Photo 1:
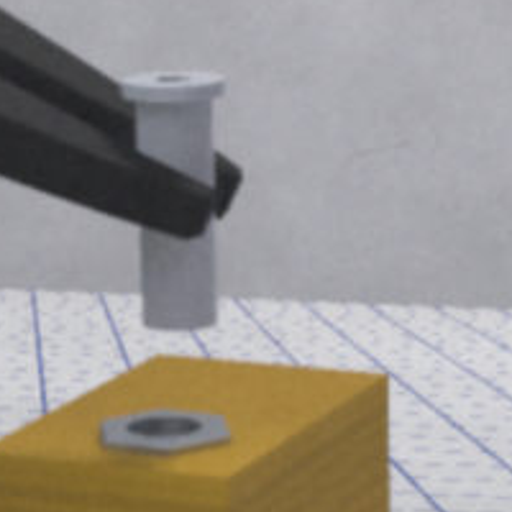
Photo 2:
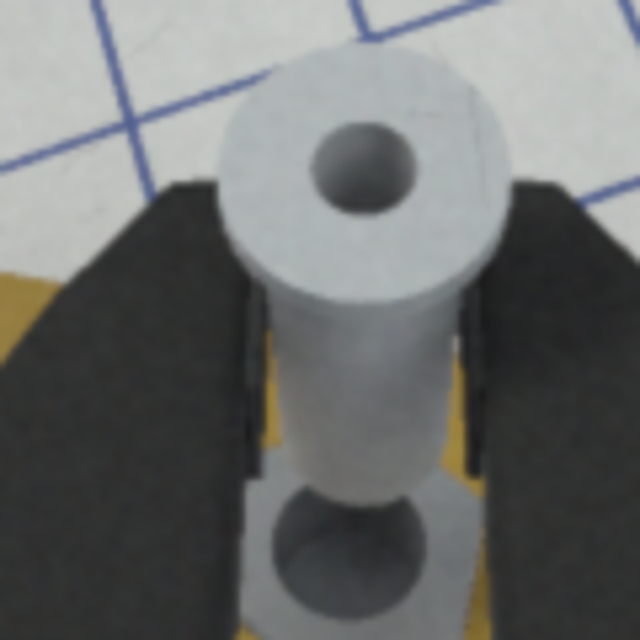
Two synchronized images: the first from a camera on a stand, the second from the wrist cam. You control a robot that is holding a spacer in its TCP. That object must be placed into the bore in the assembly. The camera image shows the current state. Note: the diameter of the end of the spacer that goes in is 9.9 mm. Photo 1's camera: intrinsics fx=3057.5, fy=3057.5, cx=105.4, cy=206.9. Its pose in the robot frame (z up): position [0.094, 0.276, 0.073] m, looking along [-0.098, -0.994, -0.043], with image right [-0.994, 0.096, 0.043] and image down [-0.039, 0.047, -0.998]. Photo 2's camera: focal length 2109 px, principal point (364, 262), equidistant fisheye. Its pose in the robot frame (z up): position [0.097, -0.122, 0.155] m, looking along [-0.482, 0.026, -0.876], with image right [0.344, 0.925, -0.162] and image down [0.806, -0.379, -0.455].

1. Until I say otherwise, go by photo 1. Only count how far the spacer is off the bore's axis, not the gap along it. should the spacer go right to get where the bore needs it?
no
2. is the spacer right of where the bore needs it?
yes
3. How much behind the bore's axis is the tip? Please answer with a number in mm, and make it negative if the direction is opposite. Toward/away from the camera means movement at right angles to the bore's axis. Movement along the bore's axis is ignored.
-1.6
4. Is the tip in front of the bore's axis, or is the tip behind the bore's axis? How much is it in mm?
In front, 1.6 mm
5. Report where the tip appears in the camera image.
(179, 322)
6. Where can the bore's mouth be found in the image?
(164, 426)
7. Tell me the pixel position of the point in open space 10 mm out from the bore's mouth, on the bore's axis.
(162, 353)
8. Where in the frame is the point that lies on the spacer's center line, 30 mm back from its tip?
(174, 97)
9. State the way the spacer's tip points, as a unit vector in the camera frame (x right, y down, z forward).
[0.03, 0.98, 0.19]
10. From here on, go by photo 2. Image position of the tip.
(364, 426)
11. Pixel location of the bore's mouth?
(348, 545)
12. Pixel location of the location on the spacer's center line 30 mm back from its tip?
(364, 193)
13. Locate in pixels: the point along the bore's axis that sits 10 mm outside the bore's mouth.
(347, 495)
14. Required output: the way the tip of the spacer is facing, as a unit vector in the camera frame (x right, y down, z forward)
[0.00, 0.43, 0.90]
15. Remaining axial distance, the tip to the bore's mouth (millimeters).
14.5 mm
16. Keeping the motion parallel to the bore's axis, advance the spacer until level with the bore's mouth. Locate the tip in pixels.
(364, 506)
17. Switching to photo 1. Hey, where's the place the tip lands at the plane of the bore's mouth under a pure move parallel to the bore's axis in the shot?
(182, 429)
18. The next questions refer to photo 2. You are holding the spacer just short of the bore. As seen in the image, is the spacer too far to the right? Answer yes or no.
Yes
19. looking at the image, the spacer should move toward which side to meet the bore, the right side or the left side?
the left side
